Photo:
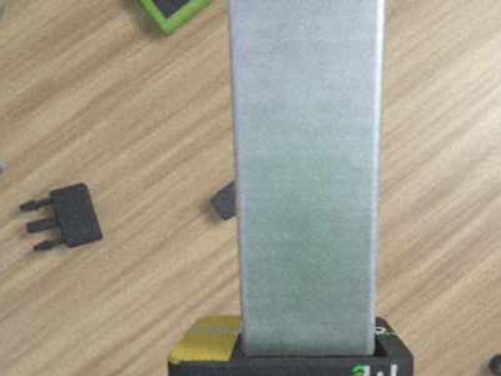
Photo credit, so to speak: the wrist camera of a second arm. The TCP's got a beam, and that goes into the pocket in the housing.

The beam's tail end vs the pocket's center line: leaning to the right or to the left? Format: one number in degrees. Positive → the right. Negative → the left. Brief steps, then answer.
Tip at (307, 330)
50 mm back along its center line: (306, 119)
If it were straight, that would be at (307, 121)
The difference has a component of 0.6 px to the left
At about 4.41 px/mm, that's 0.6 / 4.41 = 0.1 mm
Its tail end leans asin(0.1 / 50) = 0° that way
Final answer: 0

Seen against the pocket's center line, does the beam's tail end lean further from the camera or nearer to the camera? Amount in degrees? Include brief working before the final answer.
If it were straight, the beam would be seen about 77° from end-on
It's seen about 68° from end-on
Its tail end leans 77 - 68 = 9° nearer to the camera, so its tip points further from the camera
Final answer: nearer, 9°

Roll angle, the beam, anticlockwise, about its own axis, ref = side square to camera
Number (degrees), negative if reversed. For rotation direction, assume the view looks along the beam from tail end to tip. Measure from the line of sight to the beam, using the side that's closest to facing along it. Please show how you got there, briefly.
Across its tip, its midline runs from (246, 330) to (367, 330)
Square to the camera, that would run from (246, 330) to (368, 330)
So it's rolled about 1° anticlockwise
Final answer: 1
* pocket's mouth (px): (317, 341)
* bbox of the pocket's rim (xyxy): [251, 327, 389, 357]
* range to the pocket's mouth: 14.8 cm
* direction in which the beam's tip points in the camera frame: [0.01, 0.94, 0.33]
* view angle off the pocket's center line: 76°
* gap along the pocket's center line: 2.7 mm
